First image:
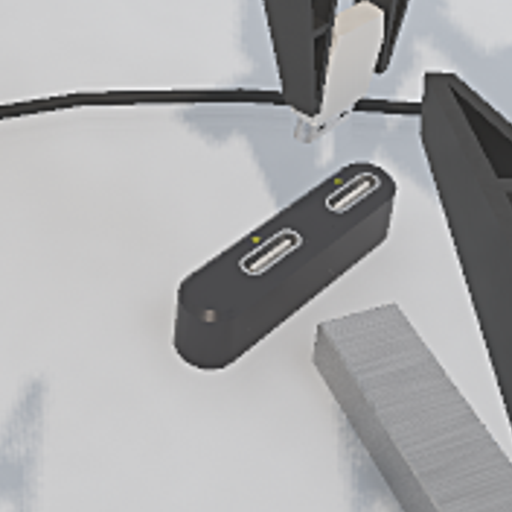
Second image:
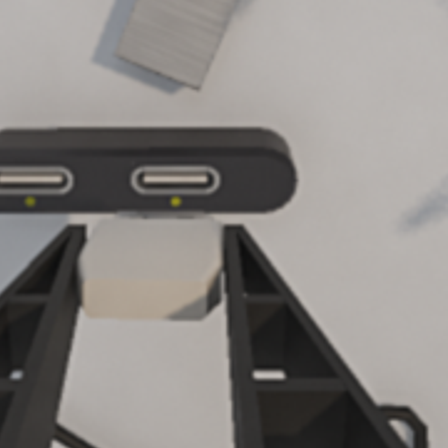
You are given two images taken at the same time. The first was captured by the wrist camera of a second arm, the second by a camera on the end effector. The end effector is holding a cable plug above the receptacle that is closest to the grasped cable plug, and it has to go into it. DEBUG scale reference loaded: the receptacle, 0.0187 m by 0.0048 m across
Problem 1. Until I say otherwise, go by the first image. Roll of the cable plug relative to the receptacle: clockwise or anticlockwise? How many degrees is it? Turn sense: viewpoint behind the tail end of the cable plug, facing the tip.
clockwise, 1°

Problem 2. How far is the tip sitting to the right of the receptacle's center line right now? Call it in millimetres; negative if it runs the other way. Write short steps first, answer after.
Tip at (322, 126), receptacle at (271, 251)
Gap along the axis ≈ 43.8 mm
Pushed straight in, it lands at (300, 271)
Its miss has a component of 31.6 px to the right
Scale that way ≈ 4.07 px/mm
Offset = 31.6 / 4.07 = 7.8 mm
=> +7.8

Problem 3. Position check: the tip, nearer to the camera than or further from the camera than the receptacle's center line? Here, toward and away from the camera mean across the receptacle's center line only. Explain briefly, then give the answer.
The first image: tip at (322, 126), receptacle at (271, 251)
The second image: tip at (163, 224), receptacle at (175, 180)
Let g be the gap along the axis, d the offset away from the first image's camera, and s the offset to the right in the first image
s ≈ 7.8 mm
In the first image it looks 29.0 mm out along the axis: 0.74 g + 0.67 d - 0.01 s = 29.0
In the second image it looks -1.3 mm across the axis (right is positive): -0.76 d - 0.65 s = -1.3
Solving: g = 43.8 mm, d = -5.0 mm
=> nearer

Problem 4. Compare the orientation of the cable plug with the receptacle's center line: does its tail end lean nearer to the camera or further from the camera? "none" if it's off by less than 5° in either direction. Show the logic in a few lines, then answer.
Tip at (322, 126)
30 mm back along its center line: (352, 19)
If it were straight, that would be at (339, 14)
The difference has a component of 2.4 px nearer to the camera
At about 2.36 px/mm, that's 2.4 / 2.36 = 1.0 mm
Its tail end leans asin(1.0 / 30) = 2° that way, so its tip points further from the camera
=> none

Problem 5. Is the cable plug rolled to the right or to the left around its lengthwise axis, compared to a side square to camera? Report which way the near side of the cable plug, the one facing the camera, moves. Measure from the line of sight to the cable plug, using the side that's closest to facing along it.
left

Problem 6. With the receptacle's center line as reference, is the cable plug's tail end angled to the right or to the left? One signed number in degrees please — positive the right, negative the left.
+5

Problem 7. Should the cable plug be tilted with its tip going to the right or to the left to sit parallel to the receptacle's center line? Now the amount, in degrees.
right, 5°
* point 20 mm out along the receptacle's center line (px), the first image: (279, 188)
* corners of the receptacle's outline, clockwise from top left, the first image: (239, 264), (287, 229), (301, 239), (254, 275)
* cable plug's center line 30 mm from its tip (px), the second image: (145, 298)
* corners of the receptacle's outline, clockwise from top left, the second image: (135, 170), (215, 170), (215, 189), (136, 189)
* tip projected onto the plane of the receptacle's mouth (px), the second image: (173, 142)

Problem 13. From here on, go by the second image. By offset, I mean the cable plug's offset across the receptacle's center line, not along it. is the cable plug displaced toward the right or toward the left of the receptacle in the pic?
toward the left

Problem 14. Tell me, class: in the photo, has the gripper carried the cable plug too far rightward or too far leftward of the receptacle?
It has carried it too far leftward.
